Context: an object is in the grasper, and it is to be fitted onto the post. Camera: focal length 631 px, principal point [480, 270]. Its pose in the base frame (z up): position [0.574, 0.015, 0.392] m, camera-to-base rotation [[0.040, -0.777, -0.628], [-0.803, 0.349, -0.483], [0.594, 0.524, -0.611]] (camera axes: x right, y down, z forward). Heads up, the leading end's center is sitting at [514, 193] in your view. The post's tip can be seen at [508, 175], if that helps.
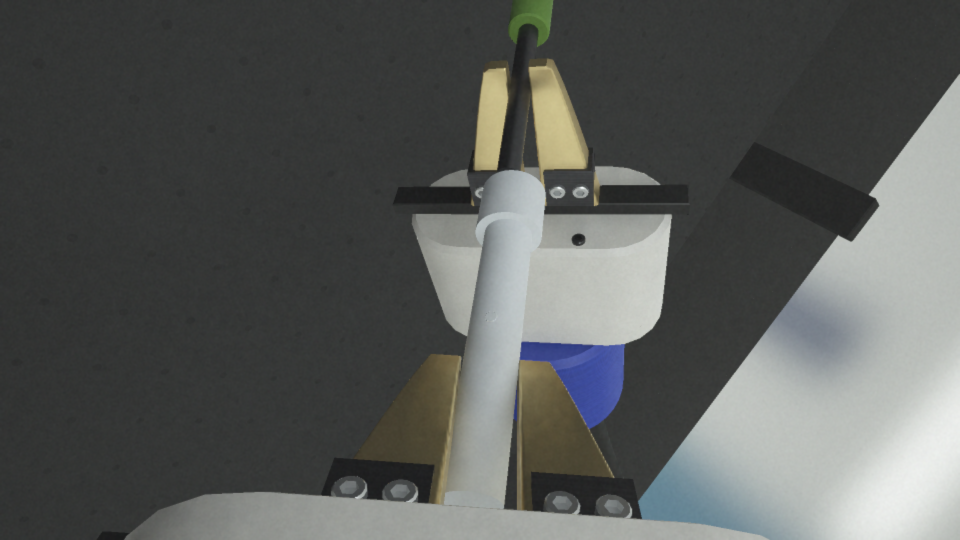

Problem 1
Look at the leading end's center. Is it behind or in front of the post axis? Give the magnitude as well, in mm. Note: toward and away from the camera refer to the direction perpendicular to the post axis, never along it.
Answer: in front, 1 mm
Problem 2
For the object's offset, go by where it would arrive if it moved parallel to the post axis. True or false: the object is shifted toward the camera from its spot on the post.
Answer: True
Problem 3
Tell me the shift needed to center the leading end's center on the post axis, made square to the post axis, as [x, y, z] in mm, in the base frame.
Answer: [-0.8, 1.5, -1.9]
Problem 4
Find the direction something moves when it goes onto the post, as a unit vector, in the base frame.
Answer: [0.35, -0.65, -0.68]
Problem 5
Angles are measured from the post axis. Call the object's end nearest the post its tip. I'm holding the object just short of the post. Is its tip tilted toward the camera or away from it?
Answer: Away from the camera.
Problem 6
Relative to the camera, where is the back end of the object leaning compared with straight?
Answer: Toward the camera
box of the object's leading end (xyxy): [483, 169, 545, 214]
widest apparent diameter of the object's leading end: 62 px
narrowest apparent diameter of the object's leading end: 45 px
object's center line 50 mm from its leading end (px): [493, 343]
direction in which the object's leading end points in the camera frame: [0.13, -0.77, 0.62]
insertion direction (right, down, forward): [0.13, -0.85, 0.50]
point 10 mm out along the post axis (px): [504, 203]
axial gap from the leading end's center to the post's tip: 7 mm
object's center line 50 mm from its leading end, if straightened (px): [492, 357]
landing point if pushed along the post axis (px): [516, 174]
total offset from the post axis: 3 mm
